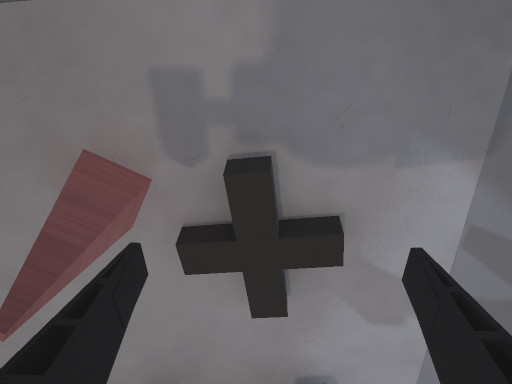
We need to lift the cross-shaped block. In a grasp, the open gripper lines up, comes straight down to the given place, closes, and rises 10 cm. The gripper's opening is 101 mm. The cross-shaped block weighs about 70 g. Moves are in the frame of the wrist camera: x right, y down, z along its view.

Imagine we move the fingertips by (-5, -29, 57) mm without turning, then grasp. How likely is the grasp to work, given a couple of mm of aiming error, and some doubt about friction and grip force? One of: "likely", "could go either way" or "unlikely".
likely

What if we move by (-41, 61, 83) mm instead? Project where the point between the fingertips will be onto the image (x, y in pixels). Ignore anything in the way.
(201, 331)

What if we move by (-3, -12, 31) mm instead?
(262, 223)

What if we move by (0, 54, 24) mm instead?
(270, 367)

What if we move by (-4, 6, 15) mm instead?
(262, 269)

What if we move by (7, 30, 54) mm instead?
(281, 296)

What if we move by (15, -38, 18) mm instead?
(305, 166)
